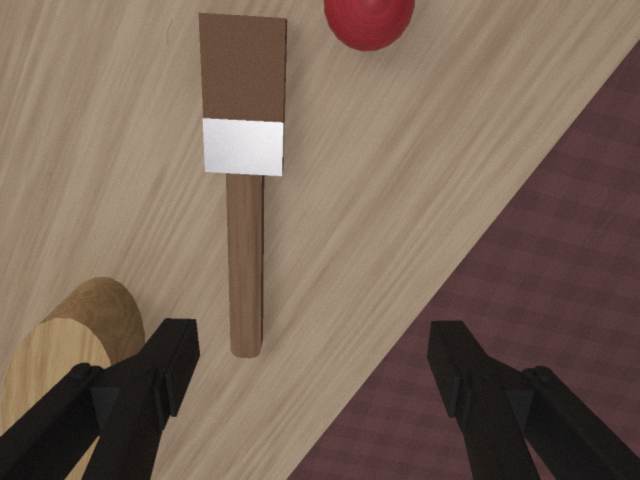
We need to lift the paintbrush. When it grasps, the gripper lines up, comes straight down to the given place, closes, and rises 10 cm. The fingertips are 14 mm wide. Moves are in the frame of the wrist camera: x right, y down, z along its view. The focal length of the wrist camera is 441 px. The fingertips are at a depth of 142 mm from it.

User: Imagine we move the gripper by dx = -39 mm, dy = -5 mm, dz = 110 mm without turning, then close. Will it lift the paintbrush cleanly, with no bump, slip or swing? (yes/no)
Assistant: yes

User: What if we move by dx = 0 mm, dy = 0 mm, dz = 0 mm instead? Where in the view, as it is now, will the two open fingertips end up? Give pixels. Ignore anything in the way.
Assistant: [198, 338] and [428, 340]

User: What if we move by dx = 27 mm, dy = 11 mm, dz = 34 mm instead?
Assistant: [289, 346] and [474, 347]

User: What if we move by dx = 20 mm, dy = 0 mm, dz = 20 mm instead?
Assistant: [268, 325] and [469, 326]
